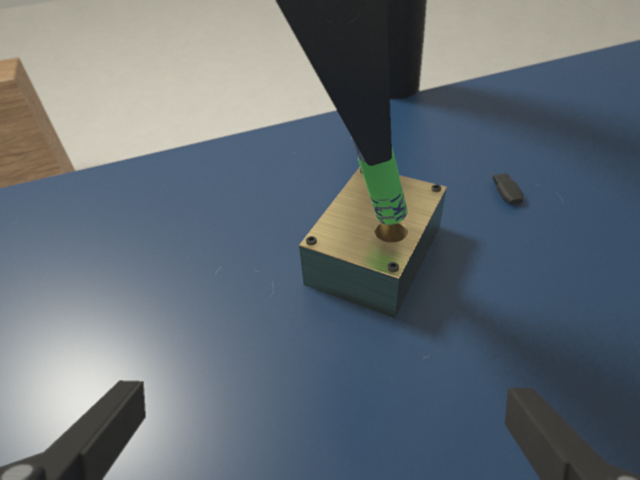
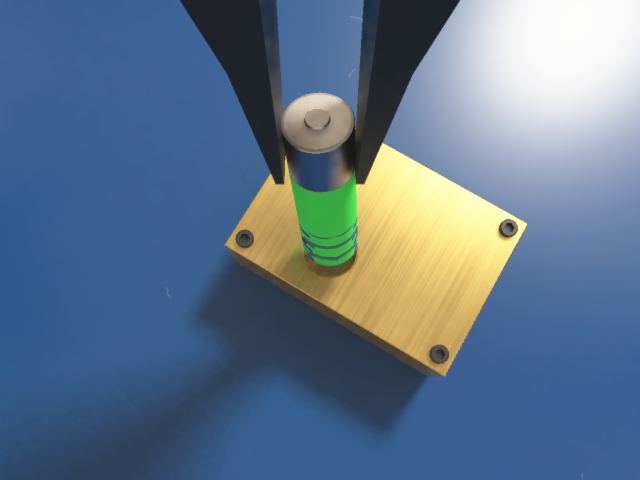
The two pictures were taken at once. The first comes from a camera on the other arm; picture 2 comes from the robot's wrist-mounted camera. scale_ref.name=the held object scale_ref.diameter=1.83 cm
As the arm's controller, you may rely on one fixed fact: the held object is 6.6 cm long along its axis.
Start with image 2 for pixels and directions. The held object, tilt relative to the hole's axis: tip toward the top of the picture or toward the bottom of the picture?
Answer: down

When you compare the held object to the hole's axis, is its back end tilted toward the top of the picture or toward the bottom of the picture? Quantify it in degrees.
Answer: 15 deg up
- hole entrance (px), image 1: (390, 231)
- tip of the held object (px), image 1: (392, 213)
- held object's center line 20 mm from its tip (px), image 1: (385, 188)
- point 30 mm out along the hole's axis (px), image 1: (393, 191)
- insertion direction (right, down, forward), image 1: [0.04, 0.72, 0.69]
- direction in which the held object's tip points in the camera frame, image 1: [0.29, 0.63, 0.71]
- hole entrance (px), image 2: (330, 250)
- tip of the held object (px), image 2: (330, 241)
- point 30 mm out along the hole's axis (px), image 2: (331, 231)
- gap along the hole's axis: 13.8 mm
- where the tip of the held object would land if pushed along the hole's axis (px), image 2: (329, 249)
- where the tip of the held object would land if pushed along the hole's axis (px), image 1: (390, 231)

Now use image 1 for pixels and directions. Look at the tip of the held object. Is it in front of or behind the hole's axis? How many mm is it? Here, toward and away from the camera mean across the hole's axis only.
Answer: 0.2 mm in front
